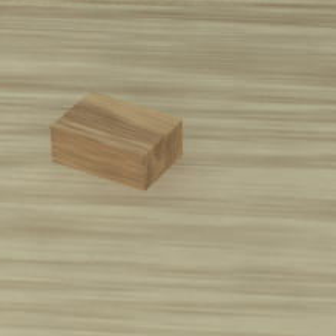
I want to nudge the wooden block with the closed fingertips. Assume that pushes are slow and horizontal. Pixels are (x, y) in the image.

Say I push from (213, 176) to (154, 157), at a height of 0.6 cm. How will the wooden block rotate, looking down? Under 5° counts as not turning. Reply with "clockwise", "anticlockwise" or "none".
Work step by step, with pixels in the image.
In the image, it goes mostly left.
The center of mass is at (117, 140). Projected to the push's height, it's at (117, 147).
The push's line passes through the center of mass.
Pushing left, through the center of mass, slides it with almost no turn.
Answer: none
